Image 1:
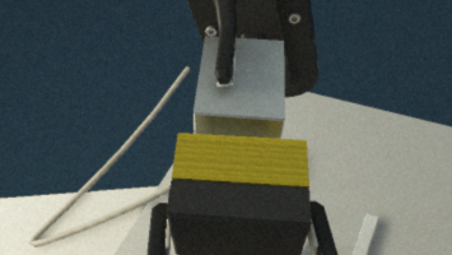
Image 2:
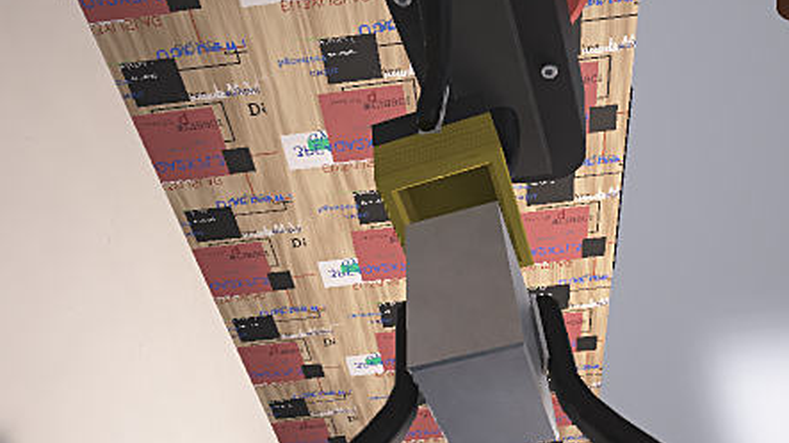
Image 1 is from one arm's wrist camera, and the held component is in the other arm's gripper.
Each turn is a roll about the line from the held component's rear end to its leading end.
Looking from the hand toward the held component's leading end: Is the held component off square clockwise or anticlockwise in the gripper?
anticlockwise

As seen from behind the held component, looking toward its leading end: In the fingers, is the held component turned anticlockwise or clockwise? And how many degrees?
anticlockwise, 16°
